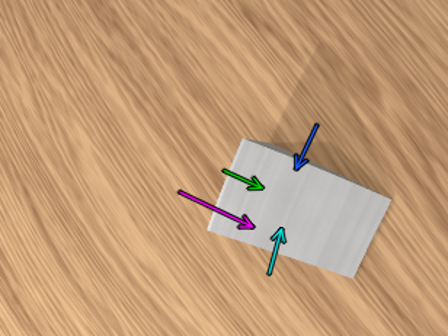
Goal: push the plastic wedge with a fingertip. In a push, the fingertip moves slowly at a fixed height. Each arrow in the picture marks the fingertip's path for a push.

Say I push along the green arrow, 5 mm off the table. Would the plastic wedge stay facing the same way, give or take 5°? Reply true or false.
true
